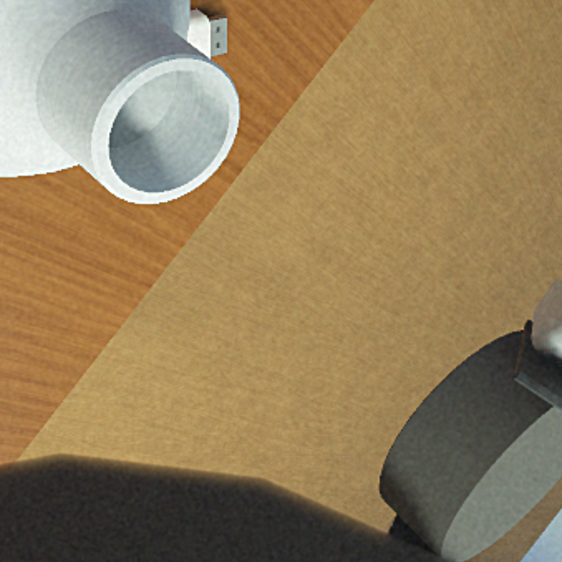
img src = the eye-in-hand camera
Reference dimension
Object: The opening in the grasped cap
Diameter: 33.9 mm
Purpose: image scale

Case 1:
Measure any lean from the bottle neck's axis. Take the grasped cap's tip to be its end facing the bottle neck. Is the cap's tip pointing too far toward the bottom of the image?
No
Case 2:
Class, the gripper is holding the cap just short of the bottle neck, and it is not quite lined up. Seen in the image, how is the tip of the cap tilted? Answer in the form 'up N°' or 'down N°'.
up 3°
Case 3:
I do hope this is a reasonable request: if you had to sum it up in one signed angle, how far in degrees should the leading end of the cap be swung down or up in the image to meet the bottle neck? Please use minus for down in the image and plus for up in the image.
-3°
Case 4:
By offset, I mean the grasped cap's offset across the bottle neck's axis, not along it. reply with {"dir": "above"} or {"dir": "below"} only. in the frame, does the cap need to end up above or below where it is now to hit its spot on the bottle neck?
{"dir": "above"}
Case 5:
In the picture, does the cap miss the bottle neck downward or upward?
It misses downward in the picture.
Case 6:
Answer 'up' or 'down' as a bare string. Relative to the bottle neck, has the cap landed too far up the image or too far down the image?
down
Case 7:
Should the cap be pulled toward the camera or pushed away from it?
pushed
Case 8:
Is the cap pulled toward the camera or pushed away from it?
pulled
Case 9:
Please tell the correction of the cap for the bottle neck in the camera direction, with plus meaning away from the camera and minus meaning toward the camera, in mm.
+2.0 mm
